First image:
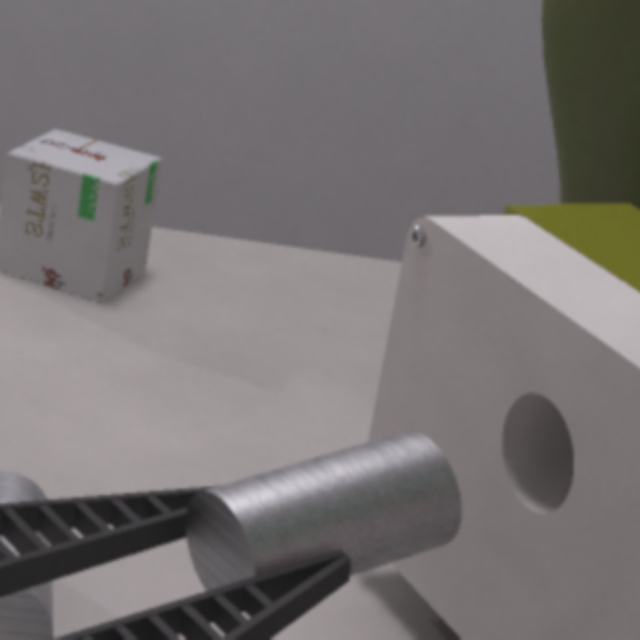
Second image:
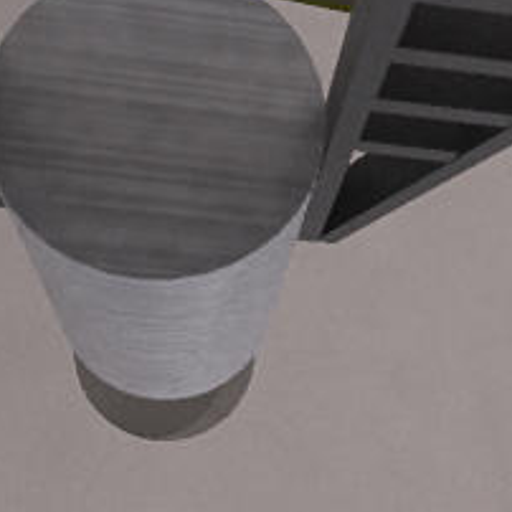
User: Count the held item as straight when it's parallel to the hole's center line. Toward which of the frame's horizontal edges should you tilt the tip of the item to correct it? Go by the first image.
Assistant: Toward the bottom edge
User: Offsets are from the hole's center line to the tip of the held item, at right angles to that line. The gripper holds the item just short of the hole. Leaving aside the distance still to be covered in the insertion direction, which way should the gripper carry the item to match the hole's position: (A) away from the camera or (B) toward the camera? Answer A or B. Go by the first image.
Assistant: A
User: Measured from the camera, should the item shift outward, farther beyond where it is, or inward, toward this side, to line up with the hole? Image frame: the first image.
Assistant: Outward
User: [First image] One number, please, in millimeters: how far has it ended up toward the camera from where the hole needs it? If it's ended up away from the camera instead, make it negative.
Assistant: +1.9 mm
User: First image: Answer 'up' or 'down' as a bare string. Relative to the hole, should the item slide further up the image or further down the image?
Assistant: up
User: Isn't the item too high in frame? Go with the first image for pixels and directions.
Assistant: No
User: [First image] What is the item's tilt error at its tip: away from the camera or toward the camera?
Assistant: The tip is off by 4° away from the camera.
